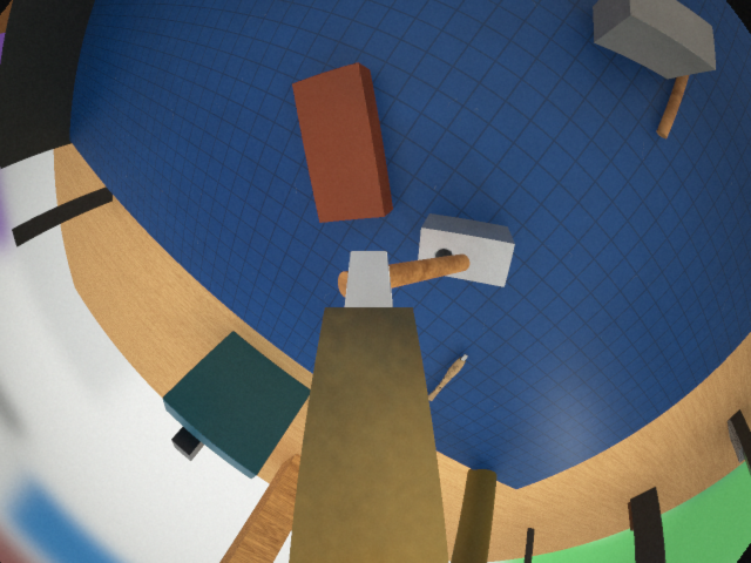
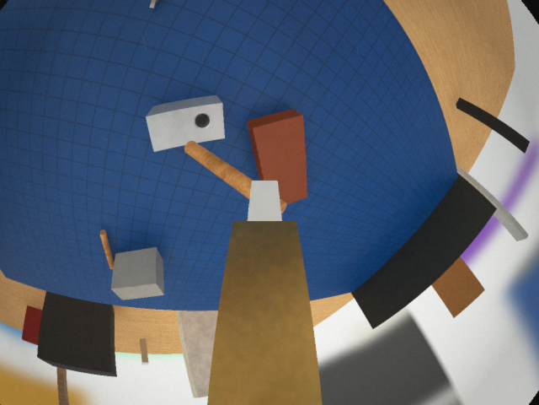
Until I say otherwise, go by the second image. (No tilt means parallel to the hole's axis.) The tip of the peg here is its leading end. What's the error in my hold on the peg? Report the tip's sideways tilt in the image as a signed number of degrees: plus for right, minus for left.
-31°
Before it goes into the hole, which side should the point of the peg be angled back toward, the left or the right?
It should be angled back toward the right.
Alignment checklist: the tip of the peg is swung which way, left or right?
left
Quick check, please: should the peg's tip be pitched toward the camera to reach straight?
No
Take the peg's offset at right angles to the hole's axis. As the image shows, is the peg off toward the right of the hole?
No
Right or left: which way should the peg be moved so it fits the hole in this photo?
right
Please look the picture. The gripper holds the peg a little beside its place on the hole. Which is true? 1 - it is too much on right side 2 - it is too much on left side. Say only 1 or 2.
2
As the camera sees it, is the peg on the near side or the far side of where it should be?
the far side
